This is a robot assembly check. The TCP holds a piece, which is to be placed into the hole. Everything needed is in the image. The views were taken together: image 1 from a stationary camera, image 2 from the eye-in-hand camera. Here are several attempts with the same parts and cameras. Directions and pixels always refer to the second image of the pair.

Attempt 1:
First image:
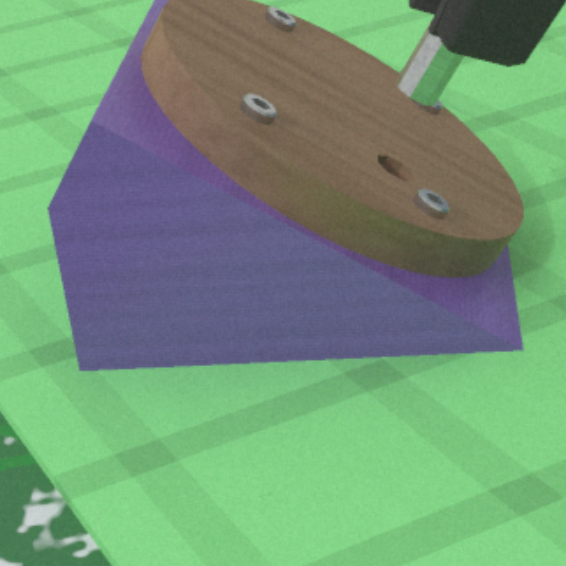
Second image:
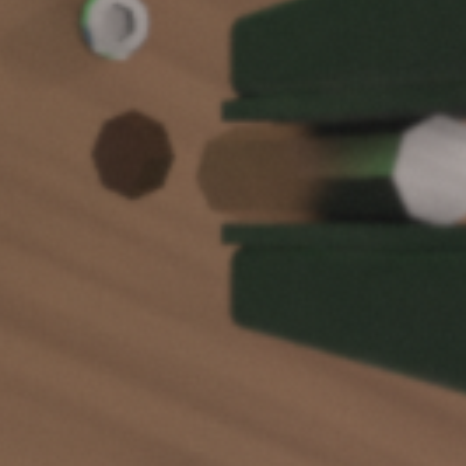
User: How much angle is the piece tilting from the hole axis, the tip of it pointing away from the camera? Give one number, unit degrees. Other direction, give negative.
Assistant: -1
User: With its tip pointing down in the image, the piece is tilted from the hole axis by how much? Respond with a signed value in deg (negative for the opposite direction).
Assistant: -1
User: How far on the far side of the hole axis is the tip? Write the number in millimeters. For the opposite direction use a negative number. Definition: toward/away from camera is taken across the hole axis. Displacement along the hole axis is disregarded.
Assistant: +3.7
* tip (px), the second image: (237, 173)
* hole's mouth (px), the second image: (133, 155)

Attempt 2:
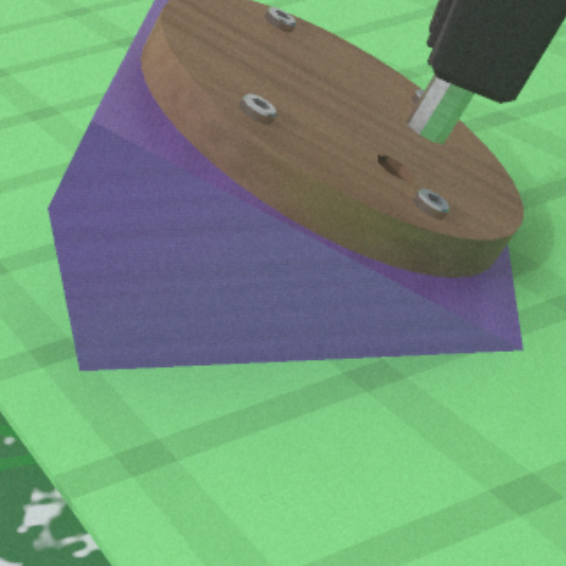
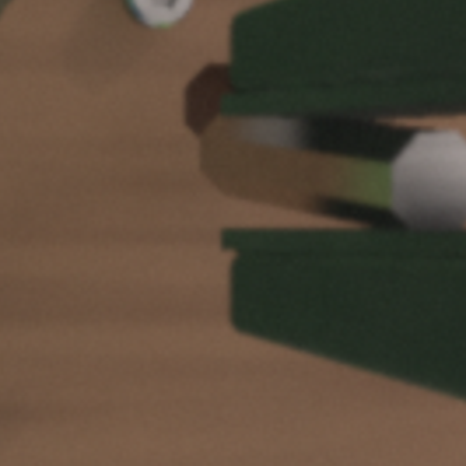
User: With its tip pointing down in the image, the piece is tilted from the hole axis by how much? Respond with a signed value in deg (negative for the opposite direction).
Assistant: -5
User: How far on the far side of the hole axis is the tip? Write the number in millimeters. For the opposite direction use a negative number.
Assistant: -2.0
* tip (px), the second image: (240, 151)
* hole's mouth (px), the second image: (224, 106)

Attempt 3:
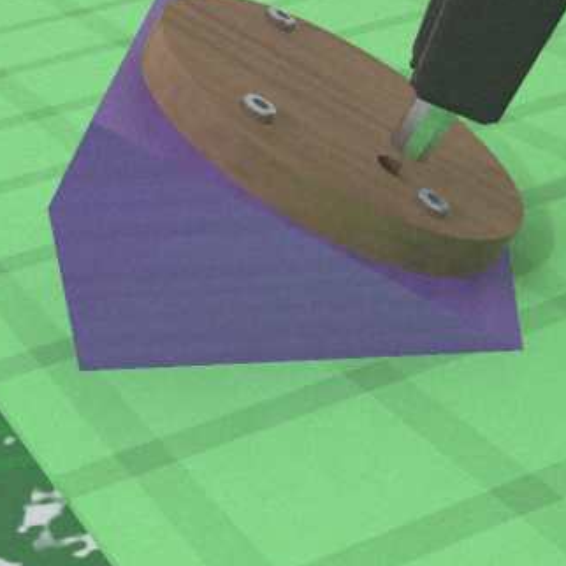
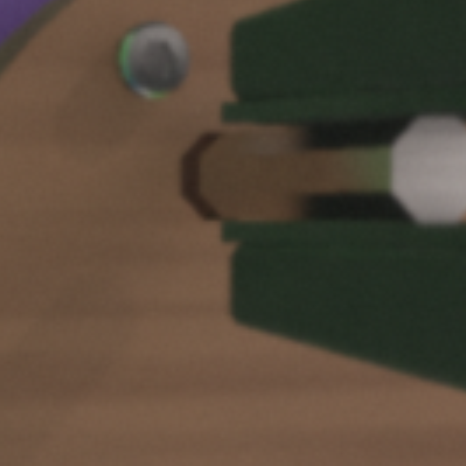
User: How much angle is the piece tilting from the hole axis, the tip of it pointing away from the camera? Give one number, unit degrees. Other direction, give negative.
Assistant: 0
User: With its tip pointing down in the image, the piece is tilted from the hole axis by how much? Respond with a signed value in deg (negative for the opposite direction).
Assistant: 0
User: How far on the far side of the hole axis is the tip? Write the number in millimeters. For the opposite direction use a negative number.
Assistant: 0.0
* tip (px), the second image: (240, 175)
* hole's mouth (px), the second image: (220, 176)

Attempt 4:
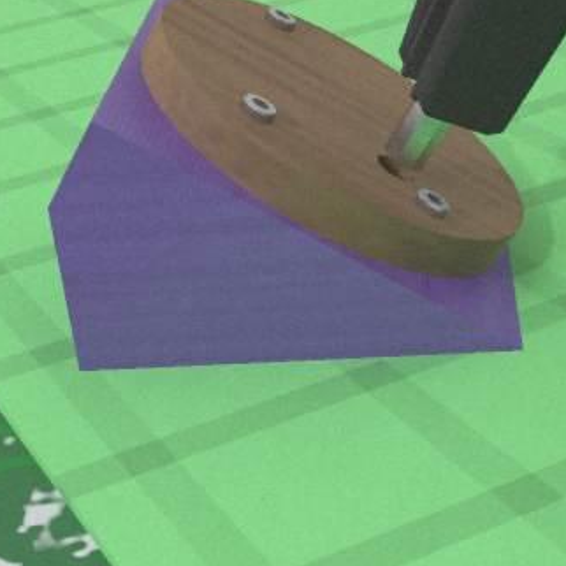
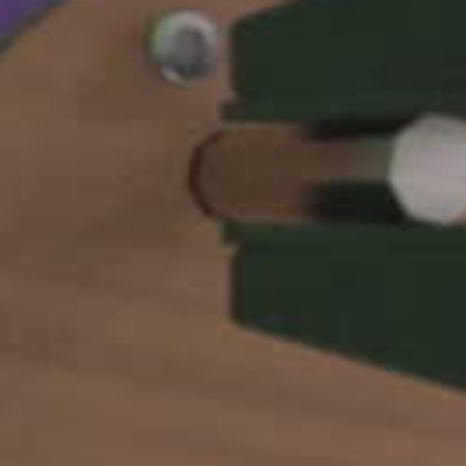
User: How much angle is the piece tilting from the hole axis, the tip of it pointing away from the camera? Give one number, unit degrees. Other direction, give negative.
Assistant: 0
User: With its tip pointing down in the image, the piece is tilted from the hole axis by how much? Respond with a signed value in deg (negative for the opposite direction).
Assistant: 0
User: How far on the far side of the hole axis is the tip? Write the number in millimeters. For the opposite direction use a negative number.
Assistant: 0.0
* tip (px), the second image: (240, 176)
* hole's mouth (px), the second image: (228, 176)

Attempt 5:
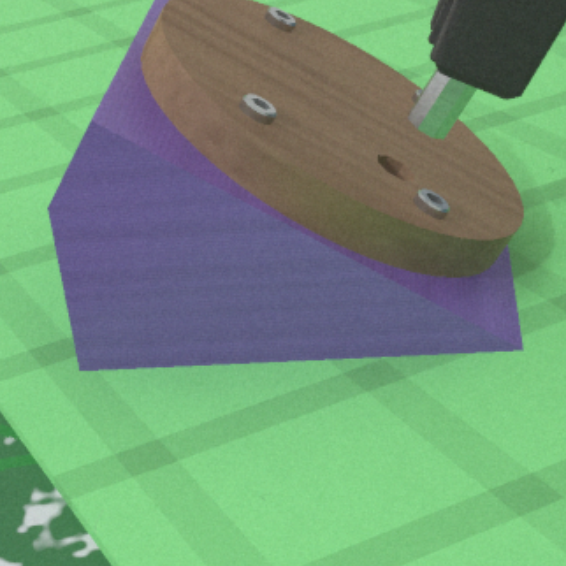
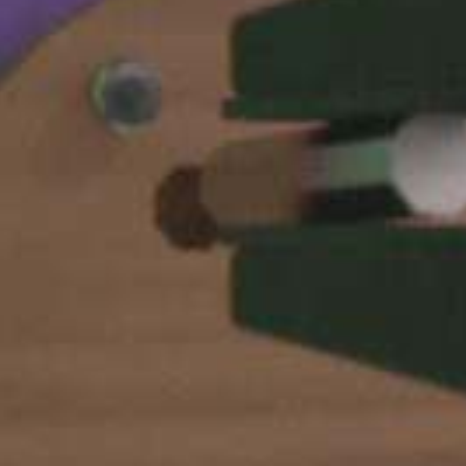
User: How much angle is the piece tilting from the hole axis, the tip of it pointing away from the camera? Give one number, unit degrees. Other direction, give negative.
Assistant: 0
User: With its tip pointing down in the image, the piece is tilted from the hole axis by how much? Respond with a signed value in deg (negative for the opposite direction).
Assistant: +1
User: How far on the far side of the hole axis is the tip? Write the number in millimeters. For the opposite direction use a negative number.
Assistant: 0.0
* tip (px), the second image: (240, 186)
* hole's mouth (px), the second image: (193, 207)

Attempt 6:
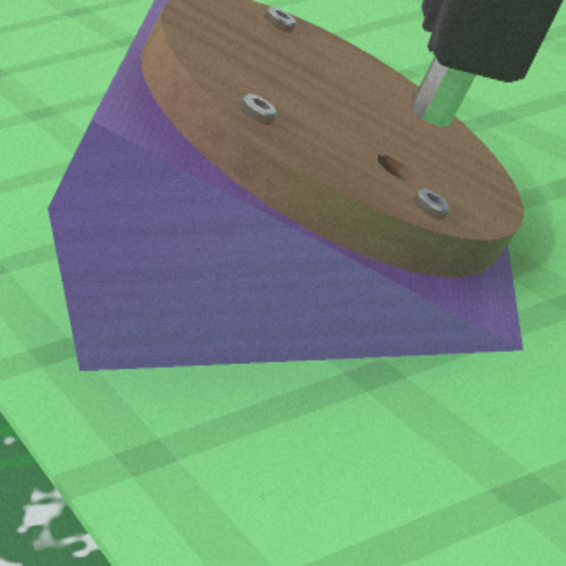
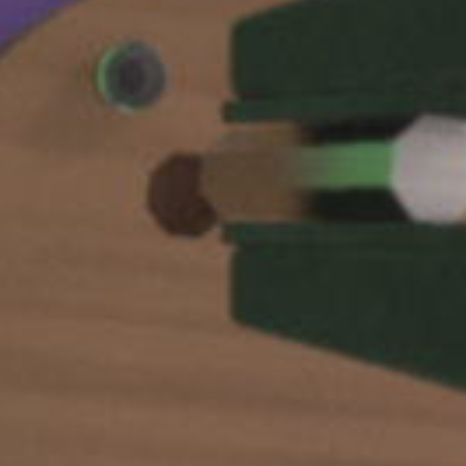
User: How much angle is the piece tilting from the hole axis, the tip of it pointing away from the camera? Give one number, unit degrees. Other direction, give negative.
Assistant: -6
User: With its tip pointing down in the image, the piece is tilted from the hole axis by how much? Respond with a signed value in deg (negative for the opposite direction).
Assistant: +1
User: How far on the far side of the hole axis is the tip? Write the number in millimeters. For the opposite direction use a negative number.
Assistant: +0.6
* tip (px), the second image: (240, 175)
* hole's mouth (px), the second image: (187, 195)
